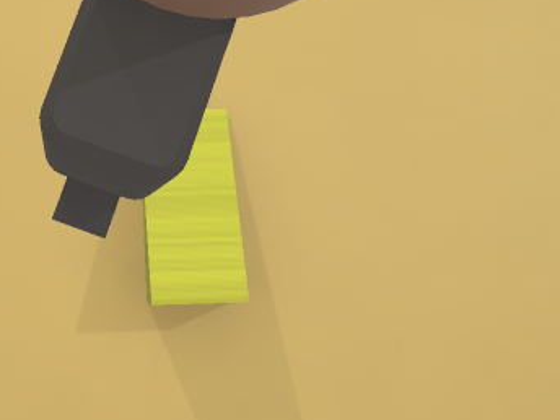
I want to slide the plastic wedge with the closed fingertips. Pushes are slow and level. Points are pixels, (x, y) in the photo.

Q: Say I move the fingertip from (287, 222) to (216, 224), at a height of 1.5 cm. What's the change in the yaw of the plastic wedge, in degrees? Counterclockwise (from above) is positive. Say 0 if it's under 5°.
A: 0
